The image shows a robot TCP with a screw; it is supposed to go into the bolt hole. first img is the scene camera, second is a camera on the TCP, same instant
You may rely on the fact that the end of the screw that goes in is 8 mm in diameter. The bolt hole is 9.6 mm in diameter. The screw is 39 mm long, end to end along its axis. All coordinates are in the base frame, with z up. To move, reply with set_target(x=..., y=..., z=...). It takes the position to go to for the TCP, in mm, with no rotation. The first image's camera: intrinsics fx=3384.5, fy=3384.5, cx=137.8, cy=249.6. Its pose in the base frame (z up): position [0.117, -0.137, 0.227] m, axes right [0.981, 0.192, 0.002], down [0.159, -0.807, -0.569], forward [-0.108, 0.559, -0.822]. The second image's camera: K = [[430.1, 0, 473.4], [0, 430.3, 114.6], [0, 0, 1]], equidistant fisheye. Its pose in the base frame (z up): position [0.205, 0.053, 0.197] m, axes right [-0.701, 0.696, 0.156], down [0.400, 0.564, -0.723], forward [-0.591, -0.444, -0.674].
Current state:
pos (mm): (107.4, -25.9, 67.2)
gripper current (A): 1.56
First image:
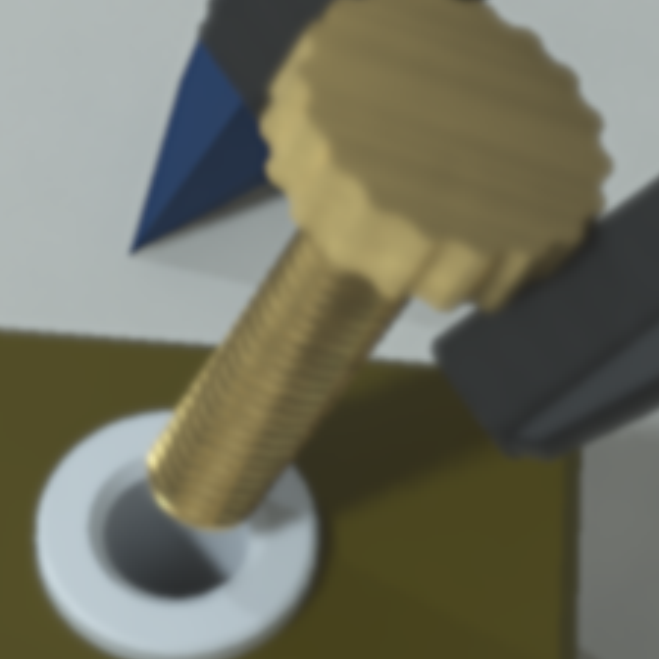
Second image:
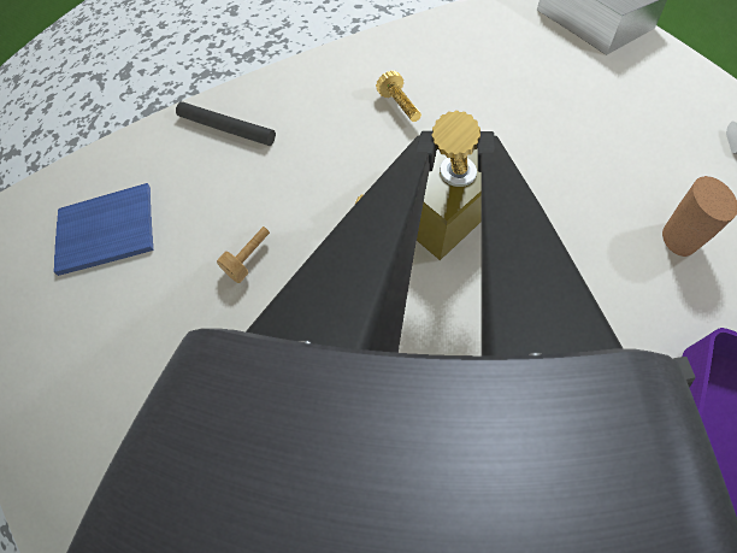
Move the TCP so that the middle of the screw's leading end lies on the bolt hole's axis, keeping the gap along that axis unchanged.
set_target(x=106.1, y=-27.4, z=67.2)

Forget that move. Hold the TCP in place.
set_target(x=107.4, y=-25.9, z=67.2)
